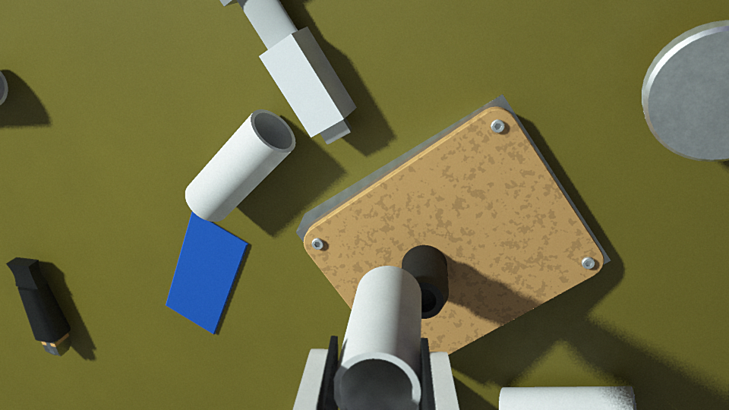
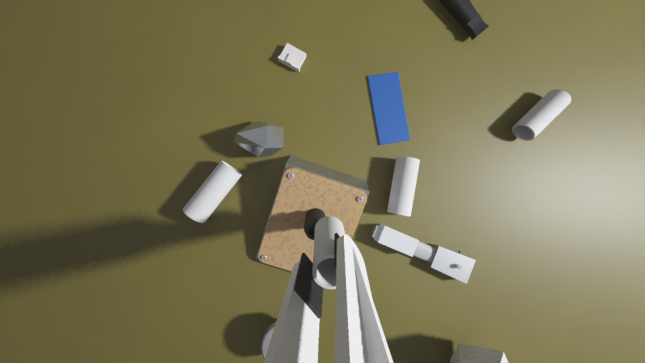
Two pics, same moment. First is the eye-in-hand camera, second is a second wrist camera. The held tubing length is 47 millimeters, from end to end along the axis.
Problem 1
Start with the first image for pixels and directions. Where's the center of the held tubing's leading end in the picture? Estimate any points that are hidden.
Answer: (389, 295)
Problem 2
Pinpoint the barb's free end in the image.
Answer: (423, 300)
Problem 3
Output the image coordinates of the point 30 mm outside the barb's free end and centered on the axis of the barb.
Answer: (421, 357)
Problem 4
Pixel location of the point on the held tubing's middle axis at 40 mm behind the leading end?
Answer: (378, 372)
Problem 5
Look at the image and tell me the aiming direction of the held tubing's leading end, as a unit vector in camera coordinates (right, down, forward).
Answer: [0.10, -0.29, 0.95]
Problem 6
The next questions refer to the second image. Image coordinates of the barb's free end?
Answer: (314, 231)
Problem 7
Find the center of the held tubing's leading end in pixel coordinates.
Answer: (329, 229)
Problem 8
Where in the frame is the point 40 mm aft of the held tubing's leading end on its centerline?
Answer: (331, 264)
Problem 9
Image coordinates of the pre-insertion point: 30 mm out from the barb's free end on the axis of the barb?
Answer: (312, 254)
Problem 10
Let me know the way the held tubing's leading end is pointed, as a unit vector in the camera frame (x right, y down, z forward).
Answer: [0.00, -0.27, 0.96]
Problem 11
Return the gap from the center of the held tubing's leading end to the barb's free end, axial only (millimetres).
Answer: 3.3 mm
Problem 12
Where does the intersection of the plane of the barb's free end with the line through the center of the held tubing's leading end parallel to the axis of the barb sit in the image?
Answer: (329, 227)
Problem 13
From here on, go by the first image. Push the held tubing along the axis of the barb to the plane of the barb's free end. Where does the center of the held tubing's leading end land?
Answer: (389, 290)
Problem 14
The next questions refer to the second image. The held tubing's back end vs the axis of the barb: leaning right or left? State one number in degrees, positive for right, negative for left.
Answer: 0
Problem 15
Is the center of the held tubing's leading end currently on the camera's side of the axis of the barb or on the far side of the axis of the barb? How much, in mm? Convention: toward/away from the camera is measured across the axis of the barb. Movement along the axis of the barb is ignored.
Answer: Camera's side, 3.5 mm
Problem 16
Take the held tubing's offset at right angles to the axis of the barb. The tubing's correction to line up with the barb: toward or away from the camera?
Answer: Away
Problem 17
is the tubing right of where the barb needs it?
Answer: yes
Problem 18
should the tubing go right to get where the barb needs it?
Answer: no
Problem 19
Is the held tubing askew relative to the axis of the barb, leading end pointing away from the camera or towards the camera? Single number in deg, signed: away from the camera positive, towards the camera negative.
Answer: -1
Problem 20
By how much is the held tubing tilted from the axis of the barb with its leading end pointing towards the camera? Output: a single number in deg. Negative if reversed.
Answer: 1
